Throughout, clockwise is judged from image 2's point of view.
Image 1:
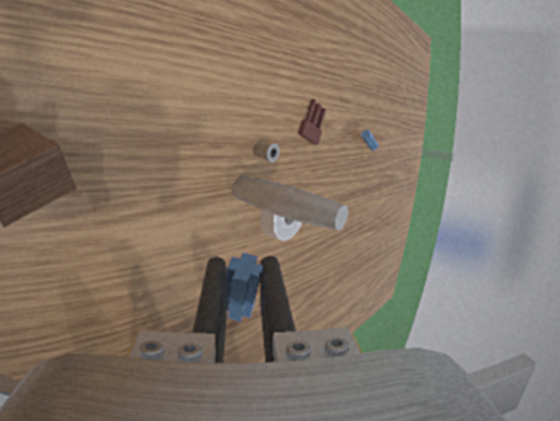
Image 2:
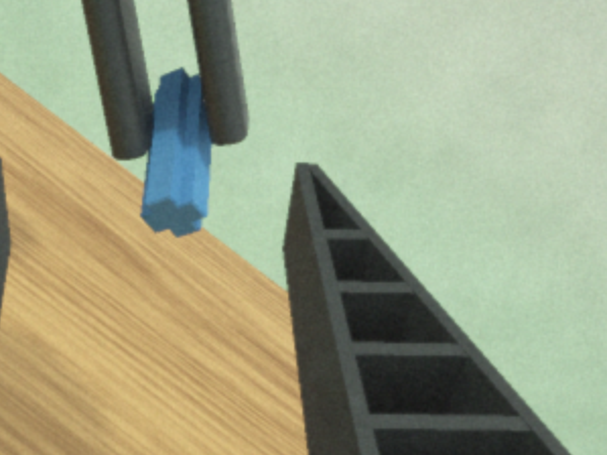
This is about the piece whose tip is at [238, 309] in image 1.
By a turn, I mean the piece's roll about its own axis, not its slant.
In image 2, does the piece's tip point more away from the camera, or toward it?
Toward
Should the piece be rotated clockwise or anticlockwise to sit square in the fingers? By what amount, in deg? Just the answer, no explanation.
Clockwise, 19 deg
